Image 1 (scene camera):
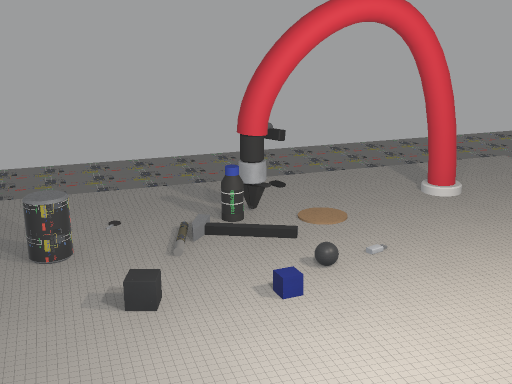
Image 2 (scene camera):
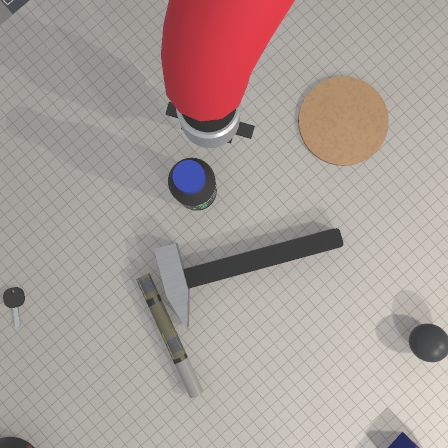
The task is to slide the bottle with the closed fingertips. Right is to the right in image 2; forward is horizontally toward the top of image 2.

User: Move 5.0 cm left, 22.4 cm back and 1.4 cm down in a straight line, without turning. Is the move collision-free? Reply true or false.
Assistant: false
